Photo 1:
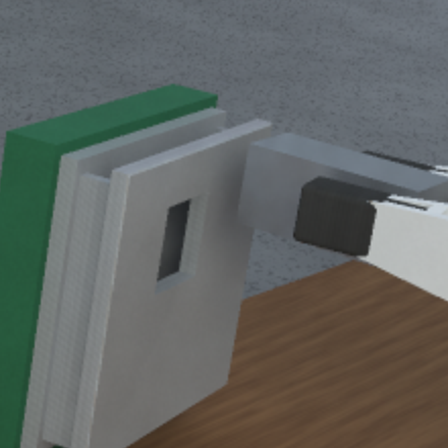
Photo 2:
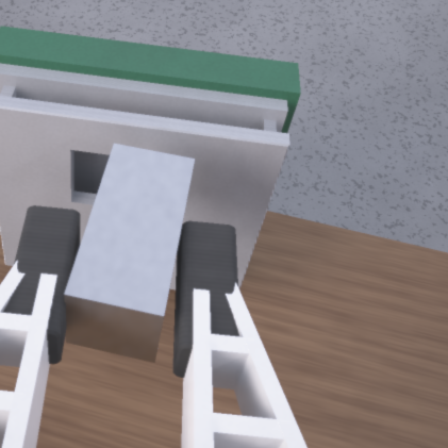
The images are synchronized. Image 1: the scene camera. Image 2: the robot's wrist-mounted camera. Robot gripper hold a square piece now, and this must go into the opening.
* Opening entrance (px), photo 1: [182, 242]
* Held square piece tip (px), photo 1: [262, 176]
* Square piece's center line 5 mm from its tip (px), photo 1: [282, 183]
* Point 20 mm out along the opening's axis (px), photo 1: [267, 268]
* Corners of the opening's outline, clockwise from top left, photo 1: [168, 207], [209, 191], [194, 275], [154, 295]
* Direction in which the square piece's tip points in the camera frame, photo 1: [-0.77, -0.26, 0.58]
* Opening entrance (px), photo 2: [109, 182]
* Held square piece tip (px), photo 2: [150, 178]
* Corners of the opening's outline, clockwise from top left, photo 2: [70, 149], [151, 160], [145, 212], [71, 202]
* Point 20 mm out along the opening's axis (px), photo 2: [96, 246]
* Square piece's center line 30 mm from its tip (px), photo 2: [121, 293]
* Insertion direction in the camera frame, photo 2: [0.14, -0.72, 0.68]
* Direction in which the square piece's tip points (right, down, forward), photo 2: [0.21, -0.71, 0.68]
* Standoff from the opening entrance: 11.3 mm
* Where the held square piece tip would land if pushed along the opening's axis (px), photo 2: [155, 143]
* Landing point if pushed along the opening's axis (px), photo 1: [214, 164]

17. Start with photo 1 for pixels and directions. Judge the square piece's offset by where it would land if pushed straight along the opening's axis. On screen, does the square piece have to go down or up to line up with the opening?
Down

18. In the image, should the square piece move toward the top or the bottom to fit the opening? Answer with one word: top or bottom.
bottom

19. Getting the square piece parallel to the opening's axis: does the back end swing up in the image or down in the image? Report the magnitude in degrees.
Up, 1°

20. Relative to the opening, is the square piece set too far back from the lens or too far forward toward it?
Too far back from the lens, 5.3 mm.

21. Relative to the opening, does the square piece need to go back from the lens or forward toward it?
Forward toward the lens, 5.3 mm.

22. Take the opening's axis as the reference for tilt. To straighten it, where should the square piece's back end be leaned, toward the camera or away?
It should be leaned away from the camera.

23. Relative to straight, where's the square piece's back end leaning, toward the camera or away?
It's leaning toward the camera.

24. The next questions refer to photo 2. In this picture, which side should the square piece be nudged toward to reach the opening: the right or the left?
It should be nudged toward the left.
